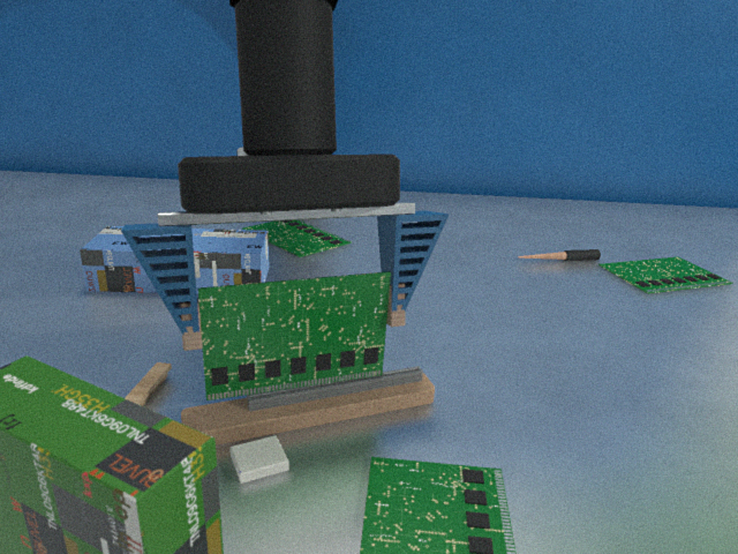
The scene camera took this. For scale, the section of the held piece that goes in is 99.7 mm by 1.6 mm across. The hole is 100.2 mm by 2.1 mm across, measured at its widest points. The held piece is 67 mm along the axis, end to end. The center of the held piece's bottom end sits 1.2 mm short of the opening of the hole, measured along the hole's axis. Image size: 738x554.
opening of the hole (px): (339, 382)
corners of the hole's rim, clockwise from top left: (255, 395), (414, 368), (415, 370), (255, 397)
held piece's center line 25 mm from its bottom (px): (298, 349)
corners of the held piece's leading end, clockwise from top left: (211, 398), (377, 374), (378, 376), (211, 400)
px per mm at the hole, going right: 1.7
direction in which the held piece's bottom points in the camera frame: [-0.06, 0.90, 0.43]
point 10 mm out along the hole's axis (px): (339, 367)
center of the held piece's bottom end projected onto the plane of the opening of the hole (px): (298, 388)
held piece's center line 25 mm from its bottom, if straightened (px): (298, 348)
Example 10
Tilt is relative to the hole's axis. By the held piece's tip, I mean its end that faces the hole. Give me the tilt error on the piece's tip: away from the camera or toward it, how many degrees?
Away from the camera, 1.8°
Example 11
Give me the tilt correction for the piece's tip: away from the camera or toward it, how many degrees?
Toward the camera, 1.8°
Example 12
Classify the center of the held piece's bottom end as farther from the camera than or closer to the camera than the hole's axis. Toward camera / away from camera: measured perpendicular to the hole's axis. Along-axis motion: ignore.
closer
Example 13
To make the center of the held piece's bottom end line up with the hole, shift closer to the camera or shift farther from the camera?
farther
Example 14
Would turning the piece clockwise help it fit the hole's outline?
No.
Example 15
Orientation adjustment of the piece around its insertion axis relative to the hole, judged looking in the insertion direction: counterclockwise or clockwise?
counterclockwise
